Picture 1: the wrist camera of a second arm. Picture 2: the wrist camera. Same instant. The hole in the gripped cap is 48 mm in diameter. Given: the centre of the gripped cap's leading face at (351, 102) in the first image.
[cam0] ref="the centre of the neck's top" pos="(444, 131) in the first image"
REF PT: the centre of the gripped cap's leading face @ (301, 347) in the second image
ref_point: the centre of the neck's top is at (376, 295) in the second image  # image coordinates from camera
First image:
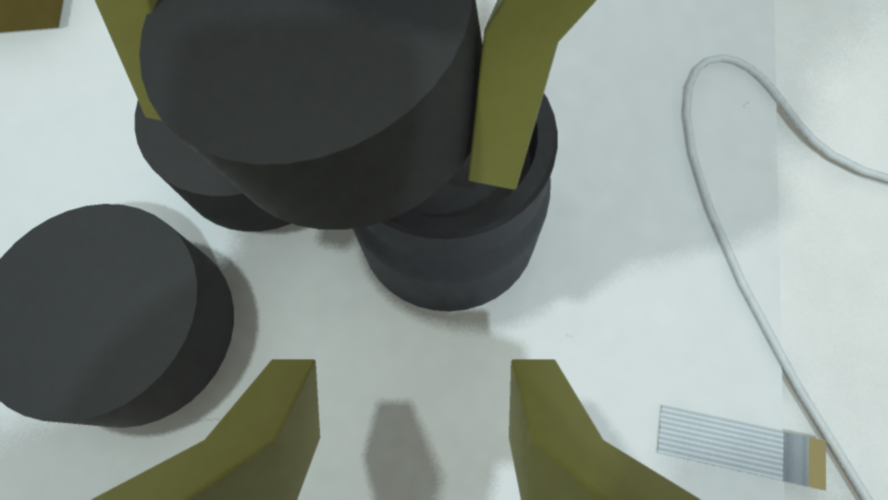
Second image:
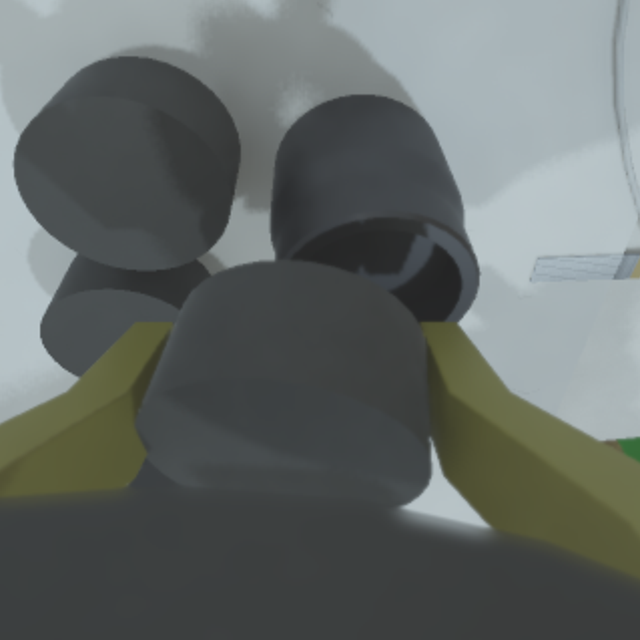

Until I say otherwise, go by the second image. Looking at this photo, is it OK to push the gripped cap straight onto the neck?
No. Swing the gripped cap's rear end 8° right, pivoting on its leading end. Move the gripped cap 17.3 mm right and 2.8 mm closer to the camera. Then slide it straight on.
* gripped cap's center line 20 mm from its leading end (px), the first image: (311, 29)
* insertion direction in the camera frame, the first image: [0.02, 0.34, 0.94]
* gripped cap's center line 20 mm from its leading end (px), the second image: (285, 438)
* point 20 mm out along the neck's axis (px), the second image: (388, 371)
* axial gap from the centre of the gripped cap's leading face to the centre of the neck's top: 10.6 mm
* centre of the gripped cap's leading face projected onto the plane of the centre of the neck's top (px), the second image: (301, 309)
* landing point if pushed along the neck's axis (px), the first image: (359, 131)

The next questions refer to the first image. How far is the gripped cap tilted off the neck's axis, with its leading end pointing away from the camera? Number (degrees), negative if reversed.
-1

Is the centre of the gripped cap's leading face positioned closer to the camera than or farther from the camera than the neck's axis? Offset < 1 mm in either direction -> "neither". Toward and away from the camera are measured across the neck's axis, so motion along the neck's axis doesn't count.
farther

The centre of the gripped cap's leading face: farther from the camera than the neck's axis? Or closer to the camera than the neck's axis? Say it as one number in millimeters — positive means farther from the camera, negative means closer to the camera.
3.1
